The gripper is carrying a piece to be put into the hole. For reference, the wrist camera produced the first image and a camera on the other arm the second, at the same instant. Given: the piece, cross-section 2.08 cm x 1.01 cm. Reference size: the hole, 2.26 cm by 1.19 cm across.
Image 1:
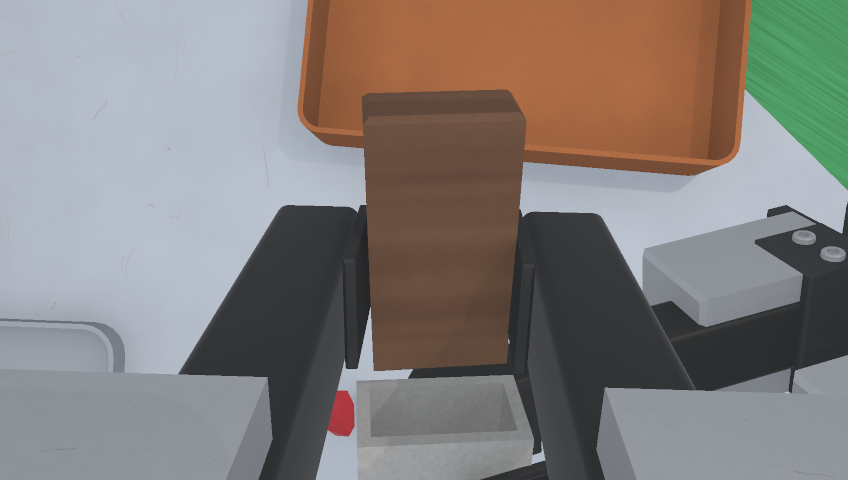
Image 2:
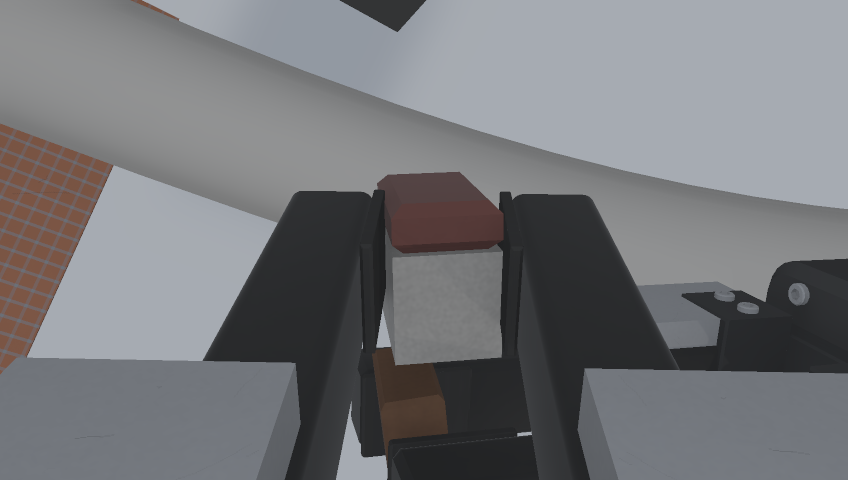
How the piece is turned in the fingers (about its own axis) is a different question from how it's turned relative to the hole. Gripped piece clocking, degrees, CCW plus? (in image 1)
+7°
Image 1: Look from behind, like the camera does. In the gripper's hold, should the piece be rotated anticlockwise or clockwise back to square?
It should be rotated clockwise by 7 degrees.
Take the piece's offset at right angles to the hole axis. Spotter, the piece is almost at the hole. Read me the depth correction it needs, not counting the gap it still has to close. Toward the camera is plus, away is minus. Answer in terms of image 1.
+5.2 mm
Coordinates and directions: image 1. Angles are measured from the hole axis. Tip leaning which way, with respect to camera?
Away from the camera.
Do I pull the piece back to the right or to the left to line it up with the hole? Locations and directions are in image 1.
right
